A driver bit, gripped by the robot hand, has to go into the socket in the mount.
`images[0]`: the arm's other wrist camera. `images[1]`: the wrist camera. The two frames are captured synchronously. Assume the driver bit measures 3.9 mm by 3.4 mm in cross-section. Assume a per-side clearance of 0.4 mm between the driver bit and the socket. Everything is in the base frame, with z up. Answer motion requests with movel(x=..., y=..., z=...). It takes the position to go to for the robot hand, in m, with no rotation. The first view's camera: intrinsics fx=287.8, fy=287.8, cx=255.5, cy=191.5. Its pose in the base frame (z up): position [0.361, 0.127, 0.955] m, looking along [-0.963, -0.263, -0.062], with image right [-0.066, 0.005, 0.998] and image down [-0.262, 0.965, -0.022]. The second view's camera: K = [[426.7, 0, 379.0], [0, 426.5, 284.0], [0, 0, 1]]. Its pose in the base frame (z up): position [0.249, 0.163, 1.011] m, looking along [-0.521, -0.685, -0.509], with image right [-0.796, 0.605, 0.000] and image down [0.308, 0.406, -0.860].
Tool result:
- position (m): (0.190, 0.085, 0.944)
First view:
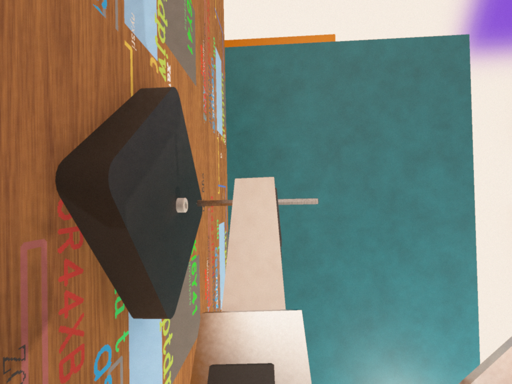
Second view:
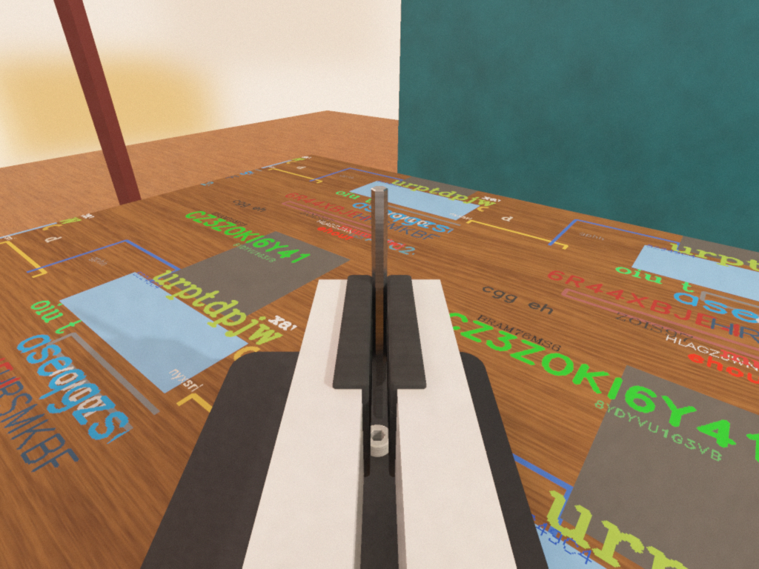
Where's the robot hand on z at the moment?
0.944
